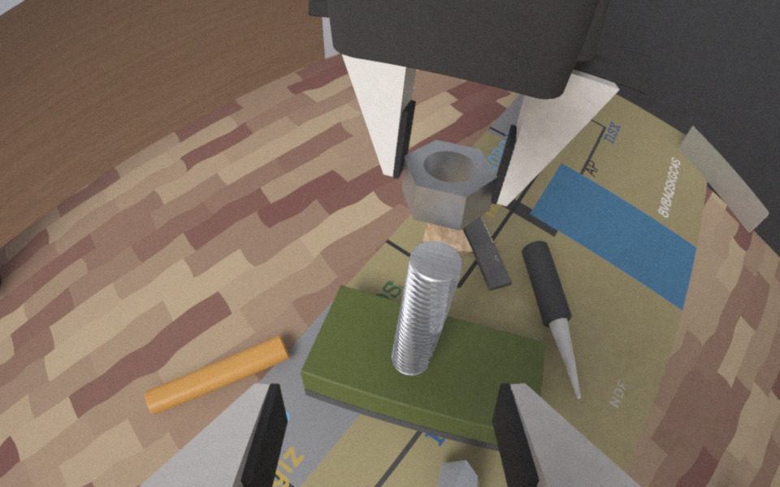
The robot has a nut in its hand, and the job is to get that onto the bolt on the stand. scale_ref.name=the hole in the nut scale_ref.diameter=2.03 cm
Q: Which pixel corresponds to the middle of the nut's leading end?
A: [445, 199]
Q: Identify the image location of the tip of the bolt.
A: [436, 259]
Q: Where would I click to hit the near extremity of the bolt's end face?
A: [432, 279]
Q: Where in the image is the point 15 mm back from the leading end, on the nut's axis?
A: [449, 170]
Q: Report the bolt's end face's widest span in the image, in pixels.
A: 50 px
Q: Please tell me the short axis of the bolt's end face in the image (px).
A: 38 px
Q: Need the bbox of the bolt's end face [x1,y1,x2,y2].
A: [411, 241, 461, 280]
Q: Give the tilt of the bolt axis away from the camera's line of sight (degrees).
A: 41°
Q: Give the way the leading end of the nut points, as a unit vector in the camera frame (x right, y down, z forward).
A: [-0.02, 0.68, 0.73]
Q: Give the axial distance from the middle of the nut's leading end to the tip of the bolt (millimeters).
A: 1.3 mm
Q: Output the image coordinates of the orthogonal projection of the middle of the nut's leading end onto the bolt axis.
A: [437, 257]
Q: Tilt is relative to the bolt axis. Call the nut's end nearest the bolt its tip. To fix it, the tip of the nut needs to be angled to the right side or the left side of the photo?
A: It needs to be angled to the left side.
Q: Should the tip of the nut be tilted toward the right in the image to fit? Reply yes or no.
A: no
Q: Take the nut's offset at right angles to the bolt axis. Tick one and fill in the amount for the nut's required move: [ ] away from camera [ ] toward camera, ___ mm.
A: Toward camera, 31.6 mm
